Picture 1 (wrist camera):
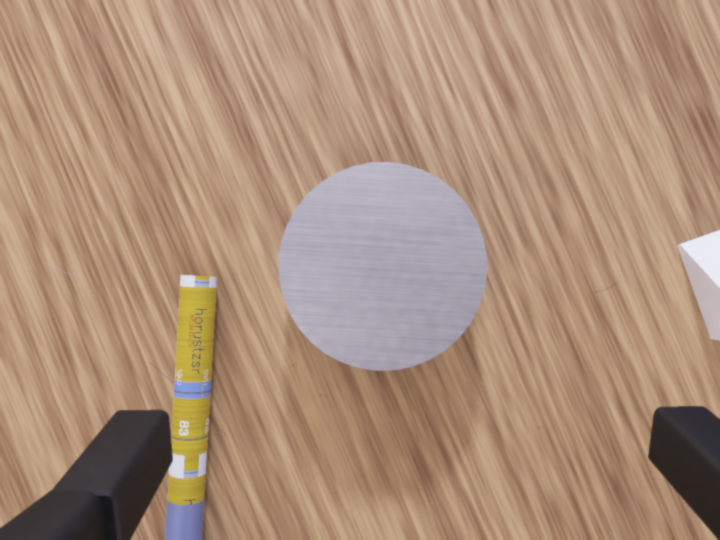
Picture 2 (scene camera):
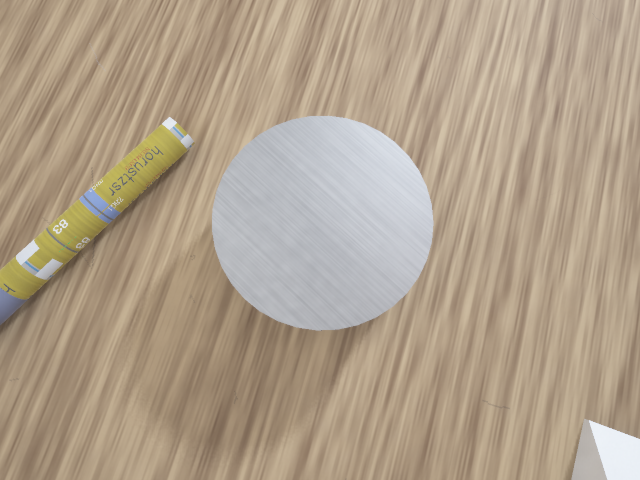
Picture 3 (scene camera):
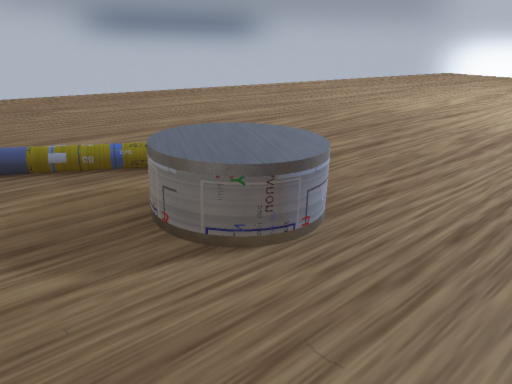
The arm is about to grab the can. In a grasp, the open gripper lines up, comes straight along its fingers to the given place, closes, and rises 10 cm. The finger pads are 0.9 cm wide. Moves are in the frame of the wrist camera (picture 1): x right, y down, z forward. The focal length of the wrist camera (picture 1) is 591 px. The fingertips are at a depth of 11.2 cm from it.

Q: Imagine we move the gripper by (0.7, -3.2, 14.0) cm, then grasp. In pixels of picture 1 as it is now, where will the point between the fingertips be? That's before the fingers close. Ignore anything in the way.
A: (398, 267)

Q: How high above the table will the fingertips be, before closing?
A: 2.3 cm

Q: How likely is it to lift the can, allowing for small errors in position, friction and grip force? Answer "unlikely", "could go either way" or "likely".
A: unlikely
